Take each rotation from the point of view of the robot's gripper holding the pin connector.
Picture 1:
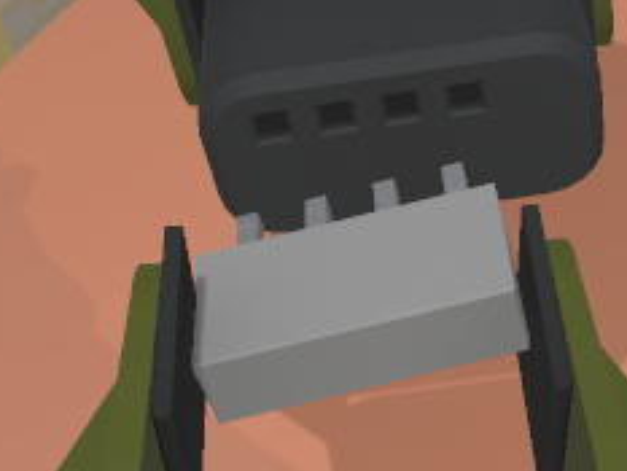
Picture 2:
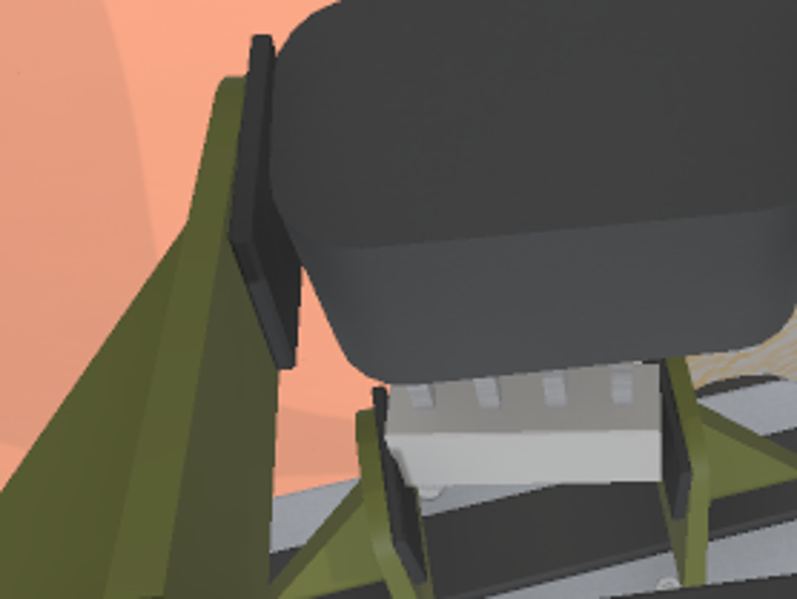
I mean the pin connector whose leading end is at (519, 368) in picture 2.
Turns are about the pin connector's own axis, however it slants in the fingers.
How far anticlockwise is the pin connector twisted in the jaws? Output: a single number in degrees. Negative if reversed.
+13
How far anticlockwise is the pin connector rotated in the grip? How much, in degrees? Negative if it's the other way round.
+13
